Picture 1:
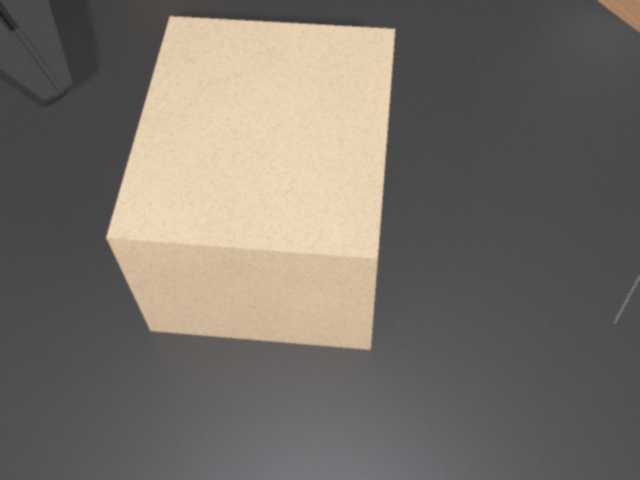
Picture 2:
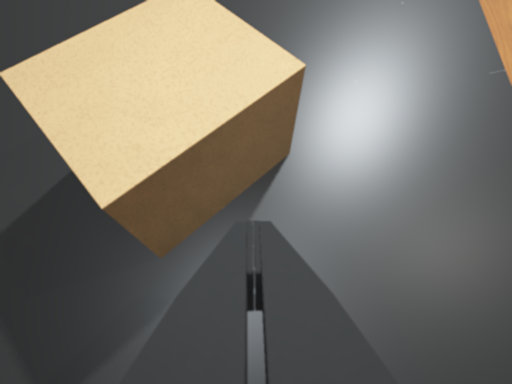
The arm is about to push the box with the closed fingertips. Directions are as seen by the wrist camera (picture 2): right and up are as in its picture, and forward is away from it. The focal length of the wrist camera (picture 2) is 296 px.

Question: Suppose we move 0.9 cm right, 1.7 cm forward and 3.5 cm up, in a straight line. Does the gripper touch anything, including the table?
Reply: No

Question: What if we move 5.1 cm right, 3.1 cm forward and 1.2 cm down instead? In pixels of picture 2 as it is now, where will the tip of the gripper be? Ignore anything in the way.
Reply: (361, 252)

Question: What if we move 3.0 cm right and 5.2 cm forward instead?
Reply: (309, 222)

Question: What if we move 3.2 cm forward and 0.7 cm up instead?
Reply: (253, 213)

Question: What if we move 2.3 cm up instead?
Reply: (253, 174)

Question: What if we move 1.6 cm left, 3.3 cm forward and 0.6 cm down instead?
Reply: (221, 239)

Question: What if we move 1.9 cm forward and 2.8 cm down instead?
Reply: (253, 295)

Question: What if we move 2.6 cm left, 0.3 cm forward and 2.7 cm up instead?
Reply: (185, 165)
